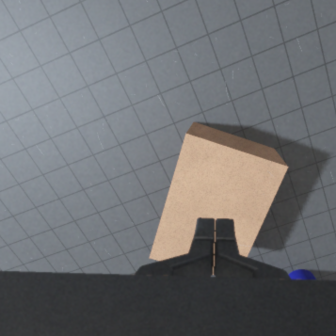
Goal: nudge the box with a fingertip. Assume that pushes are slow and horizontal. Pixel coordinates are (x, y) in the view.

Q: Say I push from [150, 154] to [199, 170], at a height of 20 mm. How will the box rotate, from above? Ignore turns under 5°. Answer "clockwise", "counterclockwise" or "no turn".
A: clockwise
